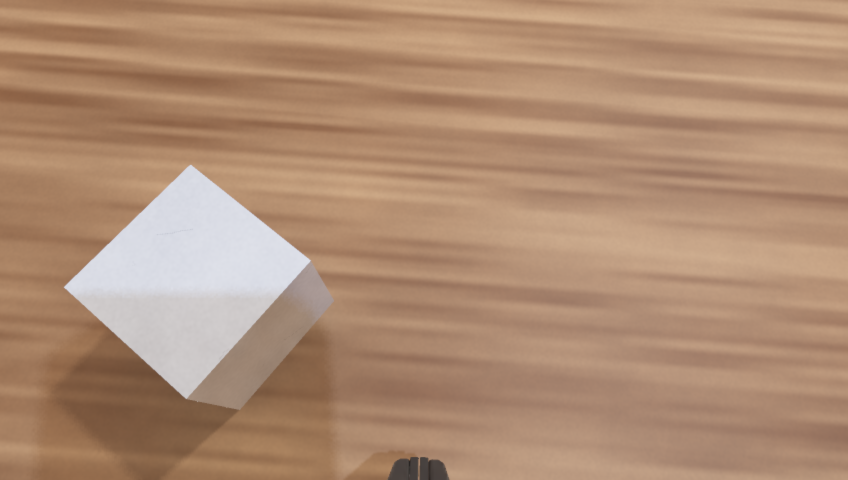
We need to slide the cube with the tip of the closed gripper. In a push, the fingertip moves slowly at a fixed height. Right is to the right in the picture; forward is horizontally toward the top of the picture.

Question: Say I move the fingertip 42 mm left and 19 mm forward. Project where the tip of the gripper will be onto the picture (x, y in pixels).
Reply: (184, 357)

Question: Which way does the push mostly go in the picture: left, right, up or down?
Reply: left

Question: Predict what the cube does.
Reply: It slides, and turns clockwise by about 35° (seen from above).

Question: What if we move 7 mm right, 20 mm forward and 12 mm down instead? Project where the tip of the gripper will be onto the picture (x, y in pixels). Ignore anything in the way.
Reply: (456, 358)
